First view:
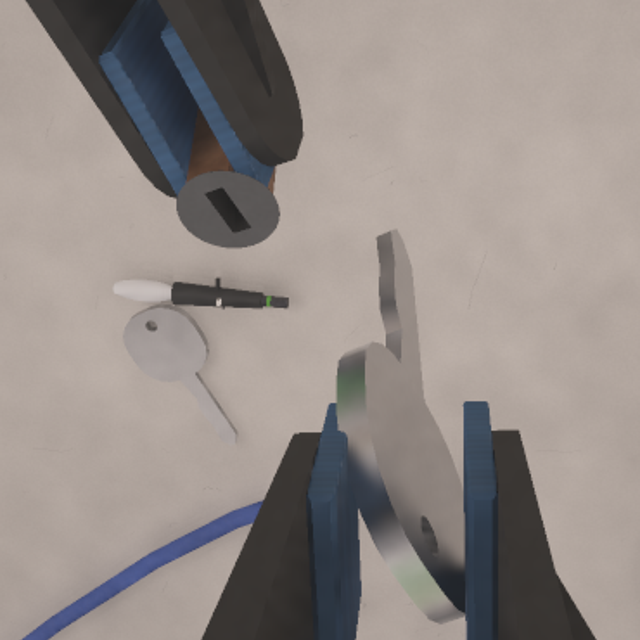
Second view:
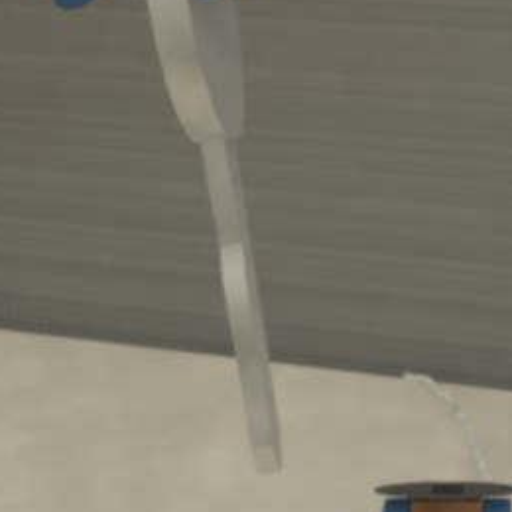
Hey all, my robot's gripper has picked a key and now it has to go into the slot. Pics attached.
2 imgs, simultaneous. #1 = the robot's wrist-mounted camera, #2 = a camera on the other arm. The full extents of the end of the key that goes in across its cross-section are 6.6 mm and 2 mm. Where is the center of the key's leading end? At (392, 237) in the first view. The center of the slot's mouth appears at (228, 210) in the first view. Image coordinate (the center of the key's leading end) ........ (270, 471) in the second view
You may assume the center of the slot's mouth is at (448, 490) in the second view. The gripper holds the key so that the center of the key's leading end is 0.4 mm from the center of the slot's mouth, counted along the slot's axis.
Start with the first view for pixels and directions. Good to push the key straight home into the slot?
Not yet. Swing the key's tail end 10° farther from the camera, pivoting on its leading end. Shift the key 20 mm left and 2 mm closer to the camera. Then slide it straight in.
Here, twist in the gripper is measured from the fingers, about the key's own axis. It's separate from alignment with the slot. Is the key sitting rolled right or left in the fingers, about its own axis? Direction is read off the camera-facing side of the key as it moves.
left
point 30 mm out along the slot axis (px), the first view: (203, 400)
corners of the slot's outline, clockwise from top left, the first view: (204, 193), (222, 186), (251, 227), (233, 233)
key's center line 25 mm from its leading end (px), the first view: (402, 365)
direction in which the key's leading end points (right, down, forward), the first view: [-0.07, -0.68, 0.73]
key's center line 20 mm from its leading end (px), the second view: (235, 253)
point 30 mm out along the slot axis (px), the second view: (446, 124)
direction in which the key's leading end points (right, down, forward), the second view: [0.11, 0.96, 0.27]
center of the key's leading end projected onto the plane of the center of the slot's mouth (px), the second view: (270, 475)
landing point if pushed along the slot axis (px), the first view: (392, 235)
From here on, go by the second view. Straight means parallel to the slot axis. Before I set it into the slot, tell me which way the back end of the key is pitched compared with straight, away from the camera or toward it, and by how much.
Toward the camera by 7°
